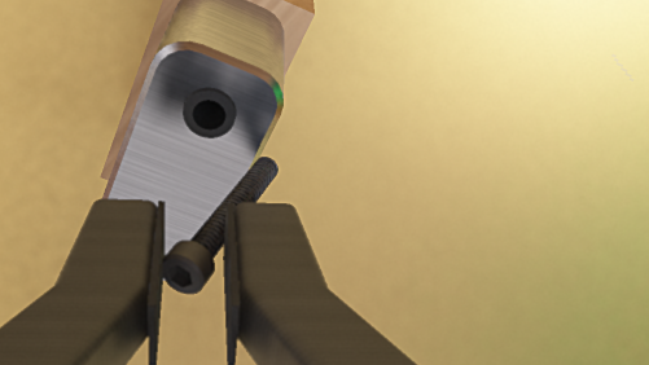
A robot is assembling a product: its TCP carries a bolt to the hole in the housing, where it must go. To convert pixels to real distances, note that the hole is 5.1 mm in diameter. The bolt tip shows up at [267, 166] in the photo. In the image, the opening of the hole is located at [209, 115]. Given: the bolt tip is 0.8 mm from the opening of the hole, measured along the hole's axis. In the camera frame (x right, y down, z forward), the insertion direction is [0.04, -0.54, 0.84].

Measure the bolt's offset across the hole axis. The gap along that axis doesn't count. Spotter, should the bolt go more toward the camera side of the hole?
Yes

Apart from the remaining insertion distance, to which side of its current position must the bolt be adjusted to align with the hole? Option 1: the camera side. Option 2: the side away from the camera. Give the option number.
1

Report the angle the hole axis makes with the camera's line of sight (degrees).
28

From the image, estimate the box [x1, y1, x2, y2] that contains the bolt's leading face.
[256, 156, 278, 177]

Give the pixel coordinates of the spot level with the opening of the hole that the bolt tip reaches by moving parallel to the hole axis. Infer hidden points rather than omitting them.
[267, 164]

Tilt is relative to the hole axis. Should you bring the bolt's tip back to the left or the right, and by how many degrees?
The left, 21°

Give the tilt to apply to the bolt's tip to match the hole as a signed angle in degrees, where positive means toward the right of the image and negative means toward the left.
-21°

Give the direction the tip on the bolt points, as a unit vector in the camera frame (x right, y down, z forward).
[0.39, -0.49, 0.78]
